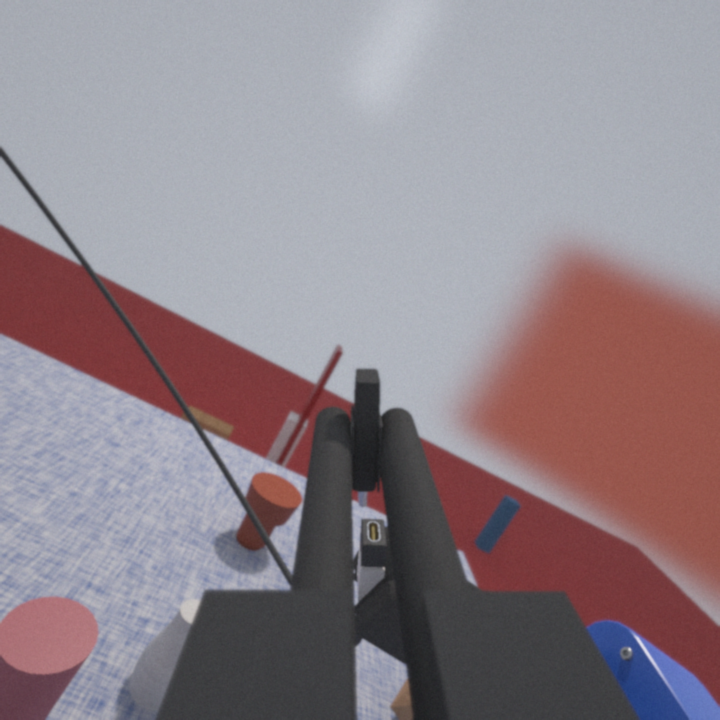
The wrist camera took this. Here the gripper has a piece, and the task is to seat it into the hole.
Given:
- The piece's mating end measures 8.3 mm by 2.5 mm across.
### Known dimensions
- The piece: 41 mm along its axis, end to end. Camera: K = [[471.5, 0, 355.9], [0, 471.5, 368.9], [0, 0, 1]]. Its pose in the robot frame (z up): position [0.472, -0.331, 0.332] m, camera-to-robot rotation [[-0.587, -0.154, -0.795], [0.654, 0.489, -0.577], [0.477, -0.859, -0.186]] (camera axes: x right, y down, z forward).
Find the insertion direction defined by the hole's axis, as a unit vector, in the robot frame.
[-0.37, 0.23, -0.90]
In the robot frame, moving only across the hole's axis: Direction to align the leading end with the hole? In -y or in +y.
+y
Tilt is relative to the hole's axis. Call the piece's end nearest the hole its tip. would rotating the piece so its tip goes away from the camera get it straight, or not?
yes
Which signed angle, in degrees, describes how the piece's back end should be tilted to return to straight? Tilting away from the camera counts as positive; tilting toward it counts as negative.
-2°
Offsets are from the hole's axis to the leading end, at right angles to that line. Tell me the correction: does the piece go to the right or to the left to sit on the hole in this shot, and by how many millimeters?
To the right, 4 millimeters
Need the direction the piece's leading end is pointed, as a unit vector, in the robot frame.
[-0.37, 0.27, -0.89]
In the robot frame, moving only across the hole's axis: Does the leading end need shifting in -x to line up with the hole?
yes
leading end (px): (362, 500)
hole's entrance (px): (373, 531)
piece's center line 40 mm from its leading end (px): (367, 378)
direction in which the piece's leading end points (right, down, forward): [-0.03, 0.95, 0.30]
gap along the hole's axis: 1.0 cm
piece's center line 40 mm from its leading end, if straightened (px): (371, 380)
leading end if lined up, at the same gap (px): (376, 504)
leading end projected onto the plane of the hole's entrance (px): (360, 526)
